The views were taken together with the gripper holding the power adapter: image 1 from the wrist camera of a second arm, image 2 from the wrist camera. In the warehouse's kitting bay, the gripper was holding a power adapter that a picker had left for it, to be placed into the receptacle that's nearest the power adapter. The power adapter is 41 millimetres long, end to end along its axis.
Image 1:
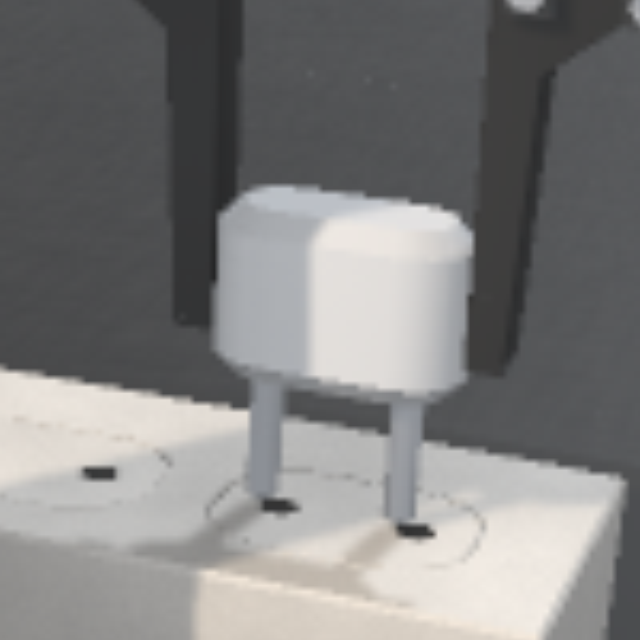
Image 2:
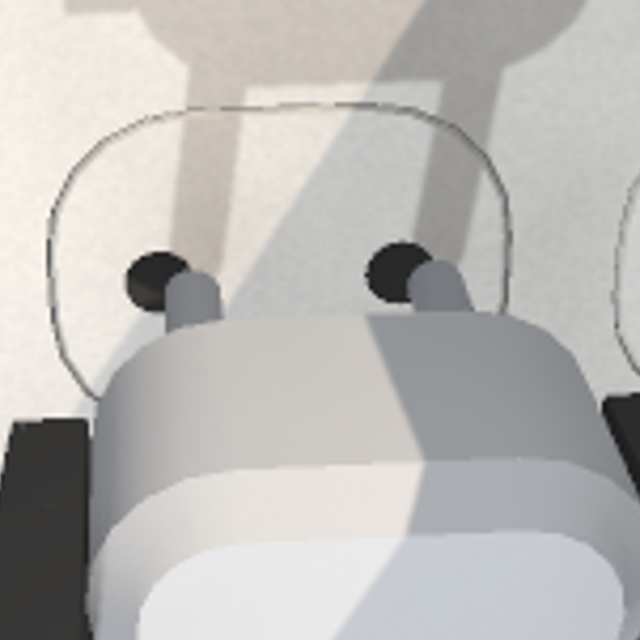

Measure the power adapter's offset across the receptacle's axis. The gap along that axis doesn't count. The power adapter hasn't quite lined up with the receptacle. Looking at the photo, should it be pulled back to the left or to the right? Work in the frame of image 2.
It should be pulled back to the left.
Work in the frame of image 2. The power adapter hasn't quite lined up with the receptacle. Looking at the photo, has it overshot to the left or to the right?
It has overshot to the right.
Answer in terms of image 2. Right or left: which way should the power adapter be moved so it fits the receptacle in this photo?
left
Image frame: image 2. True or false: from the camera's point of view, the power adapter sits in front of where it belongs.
False
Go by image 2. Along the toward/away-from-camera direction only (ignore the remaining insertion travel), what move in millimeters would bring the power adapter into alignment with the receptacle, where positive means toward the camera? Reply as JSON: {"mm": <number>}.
{"mm": 1}
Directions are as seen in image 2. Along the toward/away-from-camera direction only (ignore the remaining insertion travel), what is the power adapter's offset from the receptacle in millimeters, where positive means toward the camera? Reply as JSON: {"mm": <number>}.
{"mm": -1}
